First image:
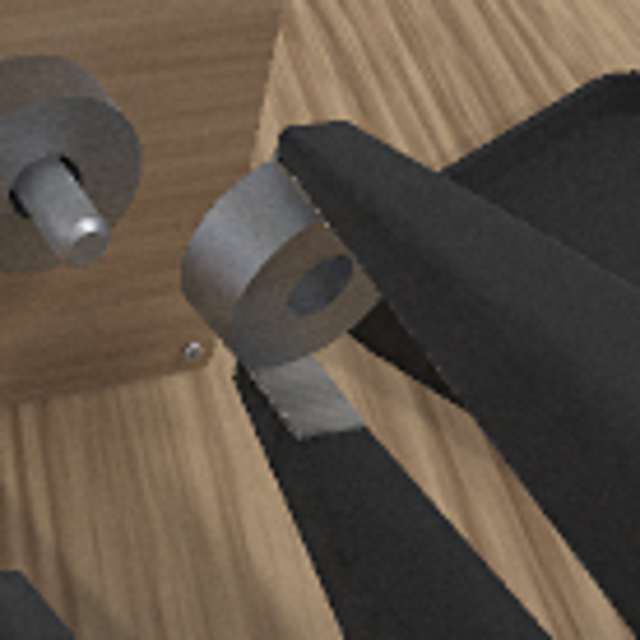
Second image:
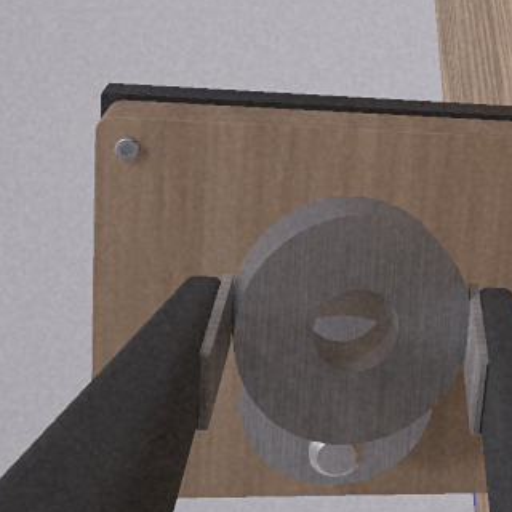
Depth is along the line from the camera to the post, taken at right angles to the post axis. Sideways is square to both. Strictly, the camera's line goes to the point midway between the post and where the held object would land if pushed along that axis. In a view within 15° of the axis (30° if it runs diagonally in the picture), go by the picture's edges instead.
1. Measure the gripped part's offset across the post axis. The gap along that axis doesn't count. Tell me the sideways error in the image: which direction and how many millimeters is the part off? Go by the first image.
Right, 23.7 mm
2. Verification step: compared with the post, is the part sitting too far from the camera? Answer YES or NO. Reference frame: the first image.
YES
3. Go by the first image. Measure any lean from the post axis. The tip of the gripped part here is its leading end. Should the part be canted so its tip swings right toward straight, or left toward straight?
Right
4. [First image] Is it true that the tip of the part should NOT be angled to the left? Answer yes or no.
yes
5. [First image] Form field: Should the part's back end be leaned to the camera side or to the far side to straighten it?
The back end should be leaned 11° to the camera side.
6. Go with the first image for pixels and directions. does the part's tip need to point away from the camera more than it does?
yes
